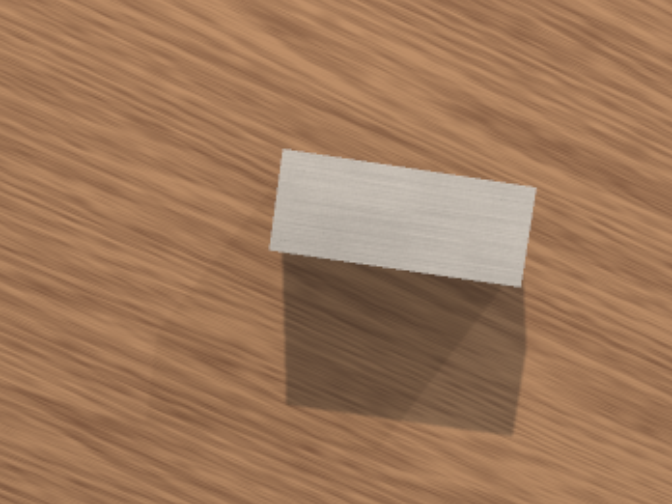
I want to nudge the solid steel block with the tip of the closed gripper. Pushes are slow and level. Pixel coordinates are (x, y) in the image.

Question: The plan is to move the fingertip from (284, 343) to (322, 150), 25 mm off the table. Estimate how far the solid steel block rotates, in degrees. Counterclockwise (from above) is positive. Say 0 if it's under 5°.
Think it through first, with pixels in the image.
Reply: In the image, it goes mostly up.
The center of mass is at (401, 220).
The push's line passes left of the center of mass.
Pushing up, left of the center of mass, turns it clockwise.
Answer: -44
